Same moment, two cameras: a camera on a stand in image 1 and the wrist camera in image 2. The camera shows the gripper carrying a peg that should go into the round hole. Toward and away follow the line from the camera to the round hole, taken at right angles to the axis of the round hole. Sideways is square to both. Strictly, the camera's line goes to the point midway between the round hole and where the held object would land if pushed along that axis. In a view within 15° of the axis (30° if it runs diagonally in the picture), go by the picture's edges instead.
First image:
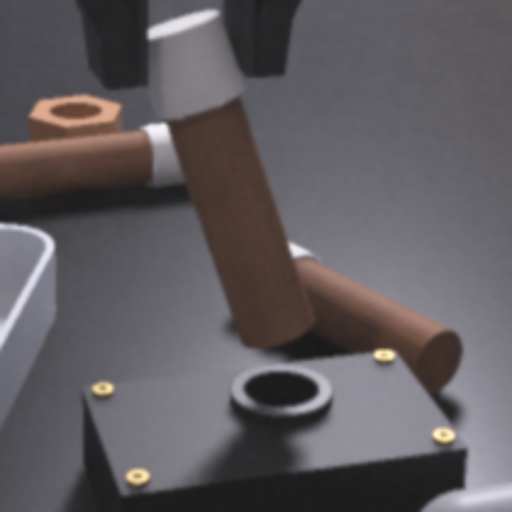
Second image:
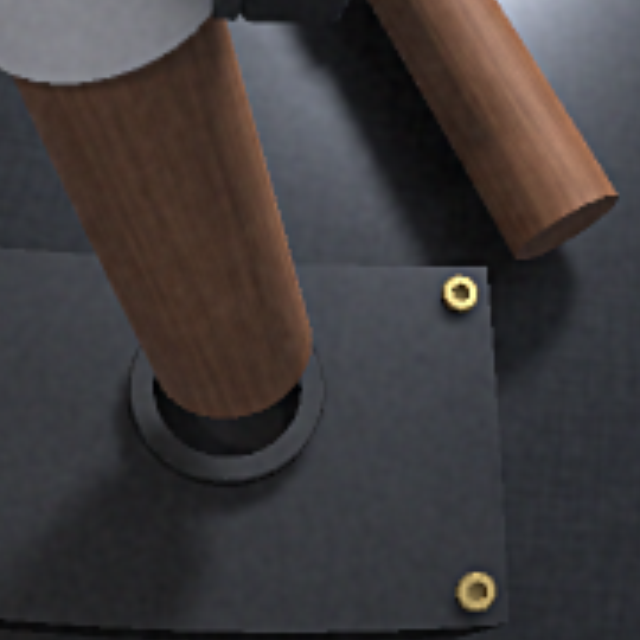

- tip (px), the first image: (278, 331)
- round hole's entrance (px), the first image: (281, 388)
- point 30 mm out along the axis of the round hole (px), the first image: (284, 298)
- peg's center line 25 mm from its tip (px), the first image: (252, 254)
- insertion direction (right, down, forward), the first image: [-0.03, 0.94, 0.35]
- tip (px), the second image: (231, 347)
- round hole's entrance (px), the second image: (227, 386)
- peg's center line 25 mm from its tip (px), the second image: (195, 252)
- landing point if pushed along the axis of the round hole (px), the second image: (219, 382)
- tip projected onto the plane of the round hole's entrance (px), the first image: (276, 388)

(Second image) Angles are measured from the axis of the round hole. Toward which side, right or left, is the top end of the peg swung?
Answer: left

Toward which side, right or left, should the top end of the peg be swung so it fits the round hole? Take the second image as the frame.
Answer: right

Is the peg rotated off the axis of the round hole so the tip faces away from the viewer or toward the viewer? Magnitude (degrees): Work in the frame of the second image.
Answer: 7 deg toward

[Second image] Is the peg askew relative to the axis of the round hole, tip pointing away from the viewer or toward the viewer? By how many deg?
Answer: 7 deg toward

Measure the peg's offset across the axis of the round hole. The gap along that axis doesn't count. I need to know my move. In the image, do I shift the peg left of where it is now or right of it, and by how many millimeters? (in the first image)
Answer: Right of it, 1.5 mm
